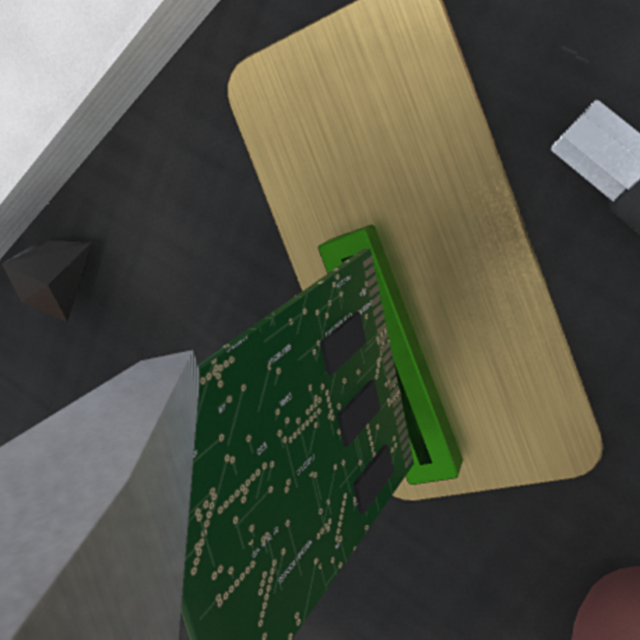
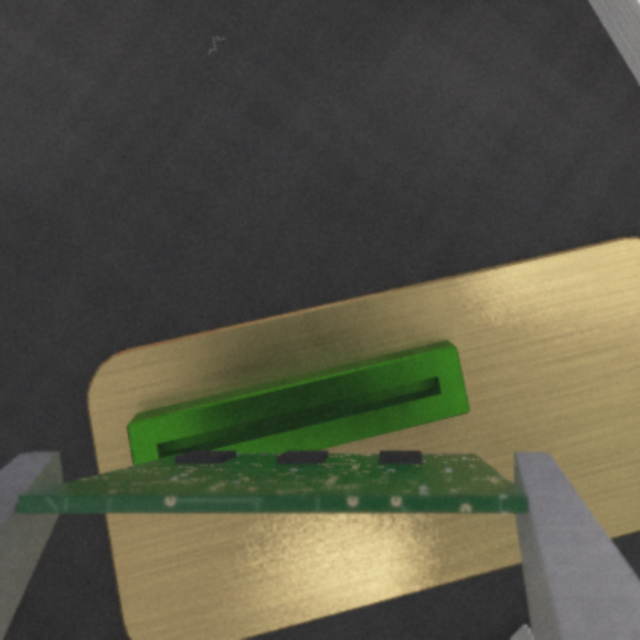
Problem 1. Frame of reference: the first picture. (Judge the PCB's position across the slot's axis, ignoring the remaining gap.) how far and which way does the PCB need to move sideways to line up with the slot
3 mm left
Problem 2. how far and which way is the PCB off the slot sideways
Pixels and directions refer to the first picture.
3 mm right
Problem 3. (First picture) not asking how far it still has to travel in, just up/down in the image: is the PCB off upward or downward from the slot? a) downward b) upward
b
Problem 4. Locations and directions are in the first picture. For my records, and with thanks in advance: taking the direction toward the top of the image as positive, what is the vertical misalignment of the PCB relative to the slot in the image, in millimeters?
+5 mm
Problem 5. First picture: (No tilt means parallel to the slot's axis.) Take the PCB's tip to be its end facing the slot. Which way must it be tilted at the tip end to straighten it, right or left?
left
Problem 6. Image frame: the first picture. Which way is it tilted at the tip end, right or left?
right
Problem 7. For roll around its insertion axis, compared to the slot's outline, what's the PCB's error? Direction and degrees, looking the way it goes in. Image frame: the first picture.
Clockwise 12°
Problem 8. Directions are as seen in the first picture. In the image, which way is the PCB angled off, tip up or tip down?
Tip up
